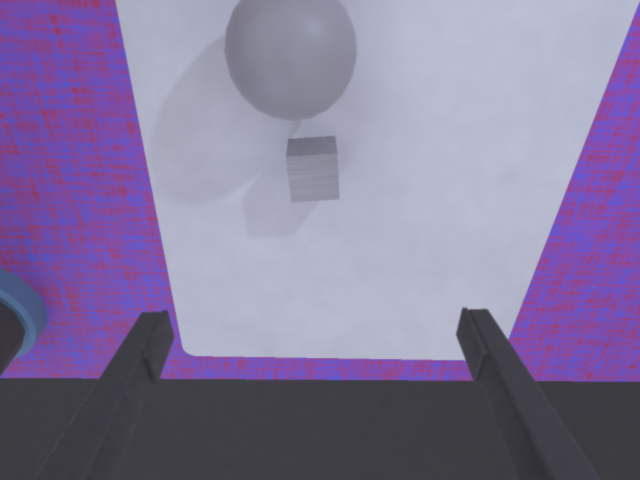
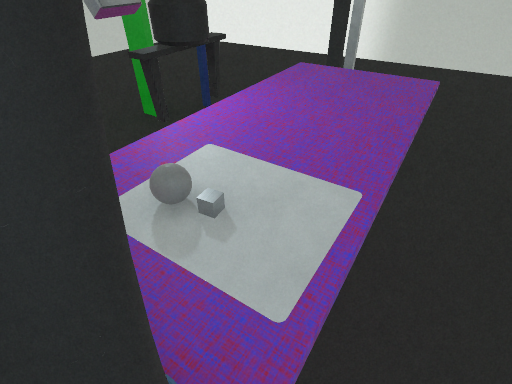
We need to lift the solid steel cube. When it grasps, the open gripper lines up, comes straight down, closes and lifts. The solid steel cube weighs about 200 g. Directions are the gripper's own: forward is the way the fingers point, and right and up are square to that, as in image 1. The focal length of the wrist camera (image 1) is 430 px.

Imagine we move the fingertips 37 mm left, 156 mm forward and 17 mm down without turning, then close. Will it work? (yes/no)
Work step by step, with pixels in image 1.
Open fingertips: [185, 169] and [326, 168]
Their height above the table: 7 mm
Way in: a finger hits the solid steel cube at [329, 191].
Answer: no

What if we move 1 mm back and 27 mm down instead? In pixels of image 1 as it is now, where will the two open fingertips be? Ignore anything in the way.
[185, 385] and [445, 382]

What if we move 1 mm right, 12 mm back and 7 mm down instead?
[169, 369] and [469, 366]
